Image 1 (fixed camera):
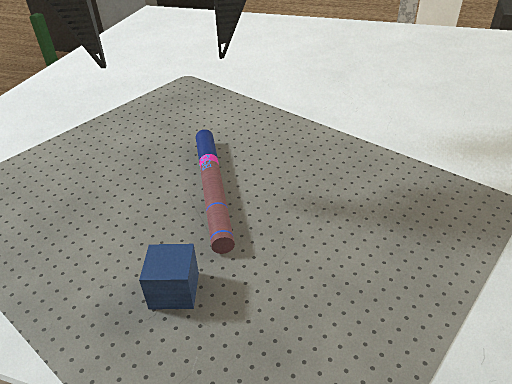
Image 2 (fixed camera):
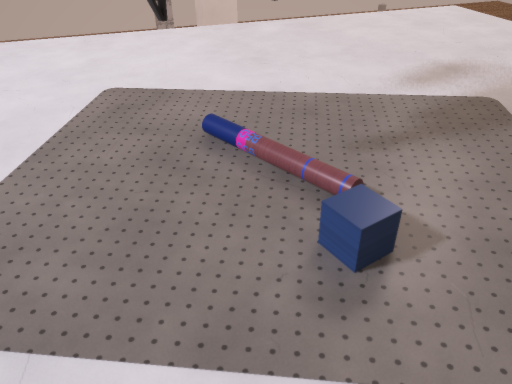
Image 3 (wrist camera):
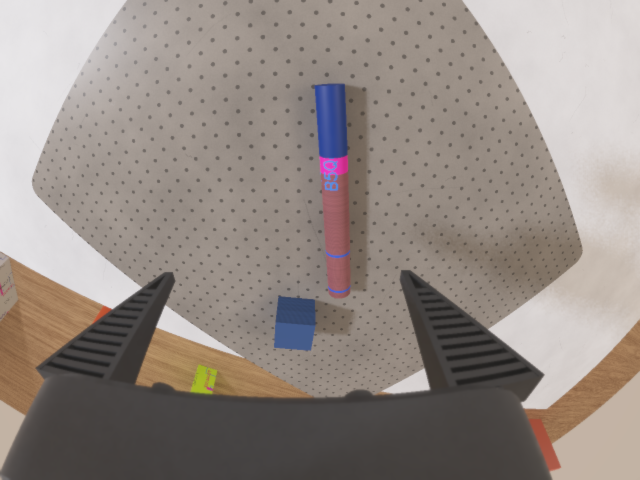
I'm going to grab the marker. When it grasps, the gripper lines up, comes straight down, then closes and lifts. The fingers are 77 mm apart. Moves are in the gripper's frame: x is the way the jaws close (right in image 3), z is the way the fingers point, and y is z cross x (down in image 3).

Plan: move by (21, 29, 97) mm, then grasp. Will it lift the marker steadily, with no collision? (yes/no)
yes

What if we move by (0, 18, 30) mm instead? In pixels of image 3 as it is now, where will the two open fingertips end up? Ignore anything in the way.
(205, 268) and (379, 267)

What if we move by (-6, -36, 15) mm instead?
(153, 163) and (385, 155)

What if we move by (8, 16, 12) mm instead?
(212, 291) and (407, 289)

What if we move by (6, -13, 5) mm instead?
(185, 237) and (419, 234)

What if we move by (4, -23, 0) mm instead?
(168, 215) and (422, 211)

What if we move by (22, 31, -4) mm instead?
(246, 348) and (442, 341)

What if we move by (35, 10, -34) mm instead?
(265, 381) and (522, 360)
